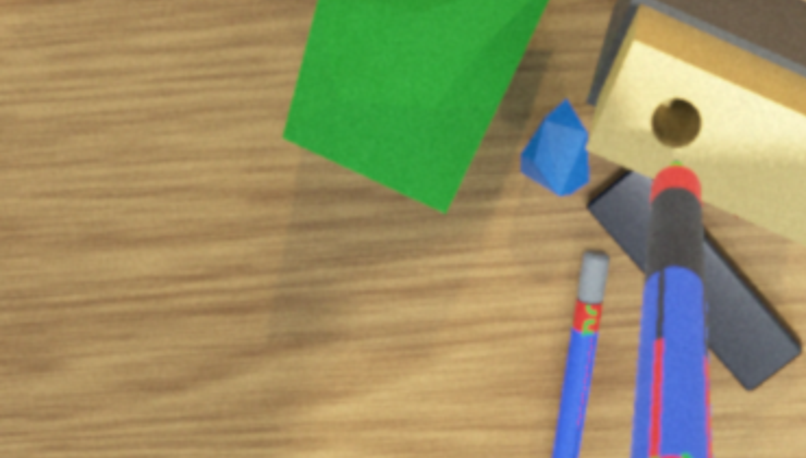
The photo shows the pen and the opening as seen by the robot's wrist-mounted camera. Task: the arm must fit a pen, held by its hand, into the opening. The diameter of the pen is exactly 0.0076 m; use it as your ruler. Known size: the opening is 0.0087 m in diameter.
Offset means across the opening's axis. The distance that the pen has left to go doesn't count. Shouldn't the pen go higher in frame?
Yes
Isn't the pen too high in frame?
No
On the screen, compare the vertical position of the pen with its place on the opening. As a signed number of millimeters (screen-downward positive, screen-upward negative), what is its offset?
+4.0 mm
